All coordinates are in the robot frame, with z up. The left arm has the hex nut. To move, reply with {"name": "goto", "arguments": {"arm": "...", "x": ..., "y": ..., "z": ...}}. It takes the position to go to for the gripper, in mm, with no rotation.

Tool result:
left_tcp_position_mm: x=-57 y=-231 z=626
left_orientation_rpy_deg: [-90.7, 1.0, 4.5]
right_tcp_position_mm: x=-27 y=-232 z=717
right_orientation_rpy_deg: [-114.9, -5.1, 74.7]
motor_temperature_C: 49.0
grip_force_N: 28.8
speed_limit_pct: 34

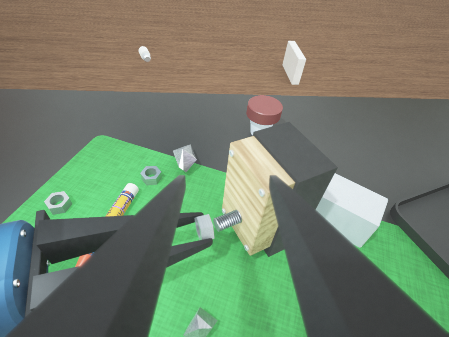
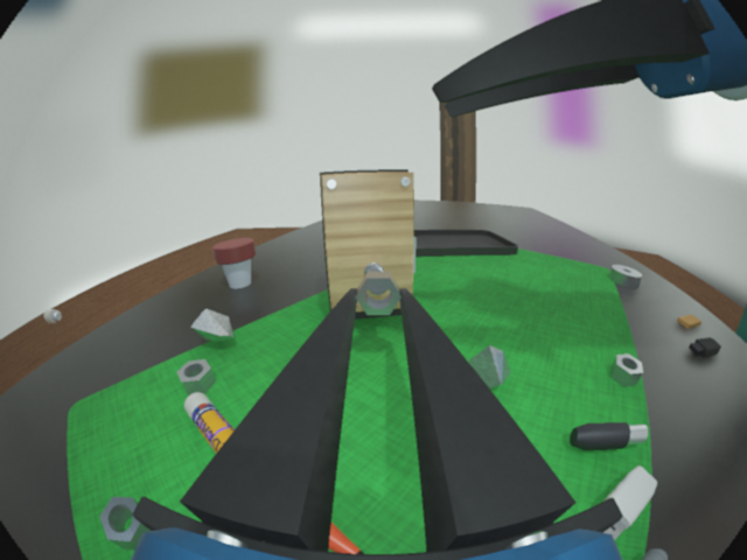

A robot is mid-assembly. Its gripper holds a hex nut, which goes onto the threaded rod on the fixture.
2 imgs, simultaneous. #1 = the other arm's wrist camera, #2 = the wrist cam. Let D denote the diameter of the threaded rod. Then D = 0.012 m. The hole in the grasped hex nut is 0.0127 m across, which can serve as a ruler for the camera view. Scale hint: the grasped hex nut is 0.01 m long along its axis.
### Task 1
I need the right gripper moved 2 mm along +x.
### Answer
{"name": "goto", "arguments": {"arm": "right", "x": -25, "y": -232, "z": 717}}
